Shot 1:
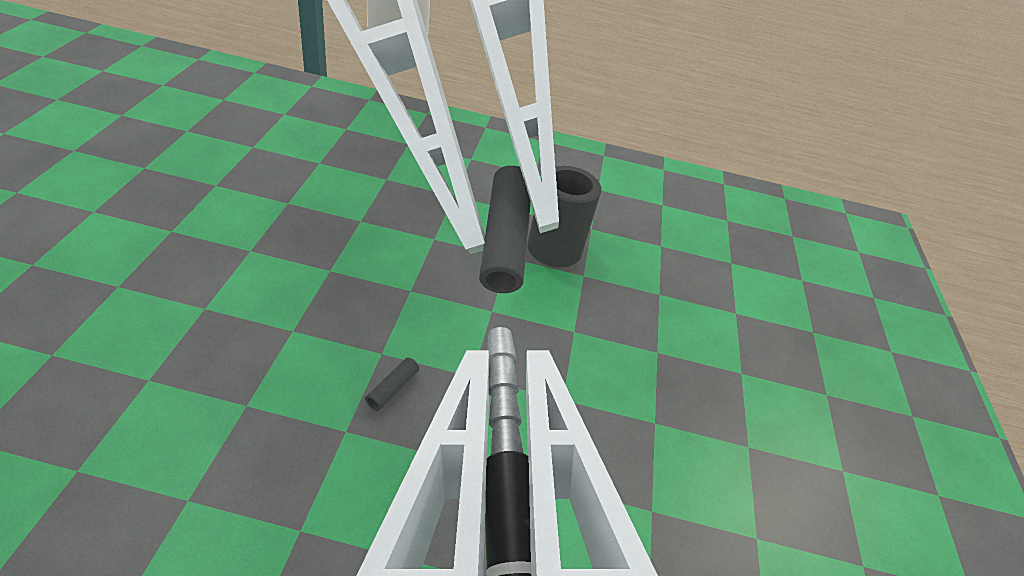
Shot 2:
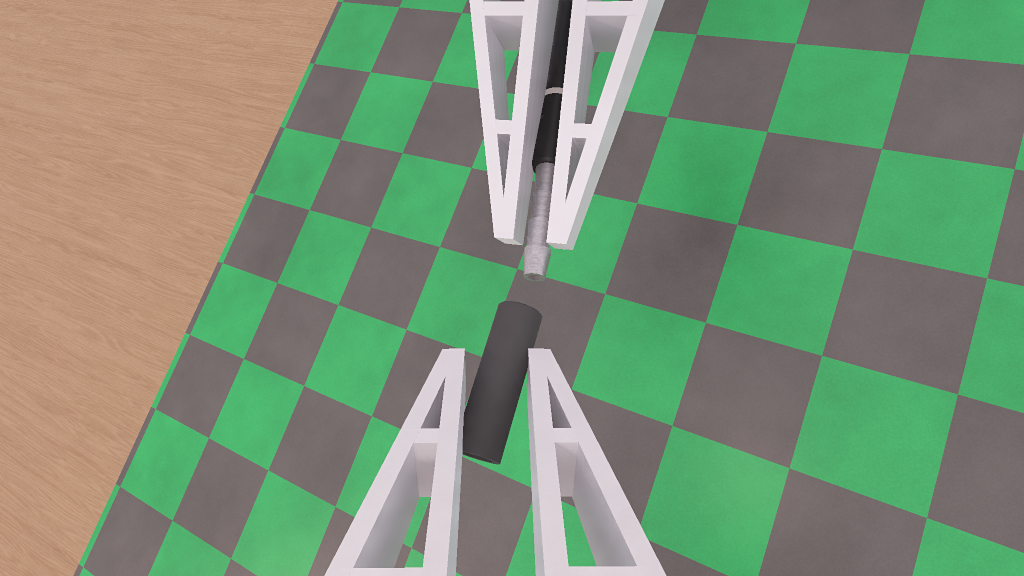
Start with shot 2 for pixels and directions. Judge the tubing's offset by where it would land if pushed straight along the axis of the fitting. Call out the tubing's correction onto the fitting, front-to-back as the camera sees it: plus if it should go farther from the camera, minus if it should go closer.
+5 mm

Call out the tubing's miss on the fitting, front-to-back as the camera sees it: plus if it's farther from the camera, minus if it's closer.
-5 mm

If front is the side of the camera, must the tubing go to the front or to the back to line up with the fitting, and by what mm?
To the back, 5 mm.

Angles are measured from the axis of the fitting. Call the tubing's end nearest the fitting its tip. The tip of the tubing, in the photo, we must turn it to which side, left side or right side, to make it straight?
left

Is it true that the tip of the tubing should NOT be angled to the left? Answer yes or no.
no

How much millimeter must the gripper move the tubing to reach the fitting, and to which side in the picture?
2 mm to the right

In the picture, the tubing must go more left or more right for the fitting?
More right

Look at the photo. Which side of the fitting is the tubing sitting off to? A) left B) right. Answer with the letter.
A
